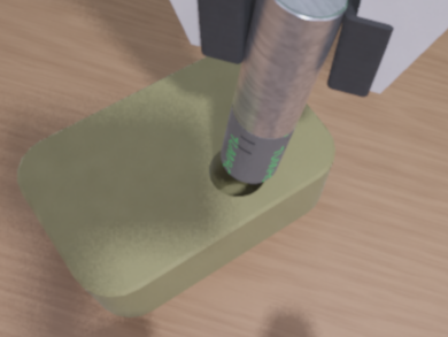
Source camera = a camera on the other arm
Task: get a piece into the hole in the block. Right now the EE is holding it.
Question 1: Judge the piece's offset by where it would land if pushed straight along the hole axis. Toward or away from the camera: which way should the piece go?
Away from the camera
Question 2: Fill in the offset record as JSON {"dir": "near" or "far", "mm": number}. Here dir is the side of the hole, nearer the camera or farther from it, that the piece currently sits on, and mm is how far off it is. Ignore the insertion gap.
{"dir": "near", "mm": 1.6}
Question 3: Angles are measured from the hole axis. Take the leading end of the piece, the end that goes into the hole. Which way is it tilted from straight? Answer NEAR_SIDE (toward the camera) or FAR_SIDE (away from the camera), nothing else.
NEAR_SIDE
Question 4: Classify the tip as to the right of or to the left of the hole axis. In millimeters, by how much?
Right, 2.9 mm
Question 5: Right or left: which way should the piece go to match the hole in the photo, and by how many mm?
Left, 2.9 mm
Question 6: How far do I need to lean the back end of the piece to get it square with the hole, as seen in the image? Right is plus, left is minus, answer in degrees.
-9°
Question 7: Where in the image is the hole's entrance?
[237, 170]
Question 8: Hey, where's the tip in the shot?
[249, 158]
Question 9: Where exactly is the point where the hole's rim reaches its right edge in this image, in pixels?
[266, 172]
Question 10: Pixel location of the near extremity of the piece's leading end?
[249, 183]
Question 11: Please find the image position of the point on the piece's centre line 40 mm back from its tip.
[292, 32]
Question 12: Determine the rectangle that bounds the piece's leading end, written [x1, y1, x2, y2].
[220, 133, 278, 184]
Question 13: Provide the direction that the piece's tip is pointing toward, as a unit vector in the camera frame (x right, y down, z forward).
[-0.23, 0.33, 0.92]
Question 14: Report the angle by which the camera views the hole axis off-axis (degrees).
29°
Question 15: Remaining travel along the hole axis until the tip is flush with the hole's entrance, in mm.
9.4 mm
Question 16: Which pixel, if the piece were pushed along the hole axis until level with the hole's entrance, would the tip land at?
[248, 176]
